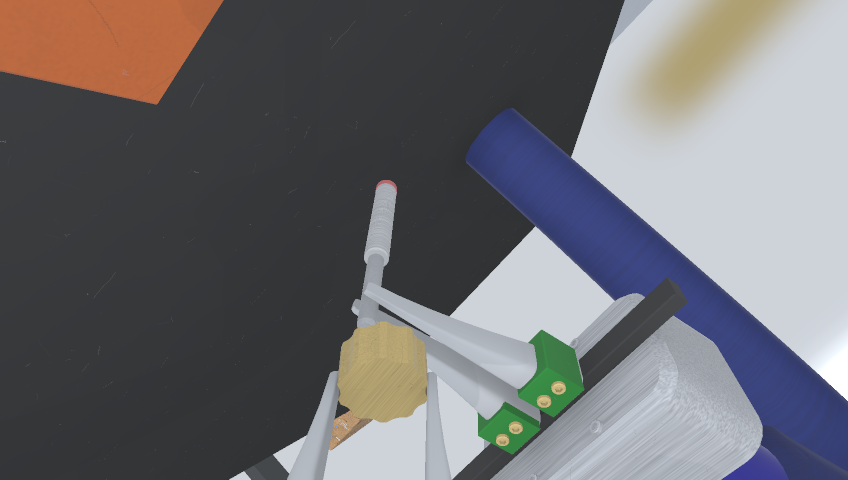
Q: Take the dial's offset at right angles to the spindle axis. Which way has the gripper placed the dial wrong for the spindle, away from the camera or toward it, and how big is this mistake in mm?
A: Toward the camera, 12 mm.

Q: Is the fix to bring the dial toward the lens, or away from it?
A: Away from the lens, 12 mm.

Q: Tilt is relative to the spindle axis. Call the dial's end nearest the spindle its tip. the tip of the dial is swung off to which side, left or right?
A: left

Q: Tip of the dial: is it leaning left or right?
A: Left.

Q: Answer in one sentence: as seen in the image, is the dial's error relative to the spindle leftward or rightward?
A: Its error is rightward.
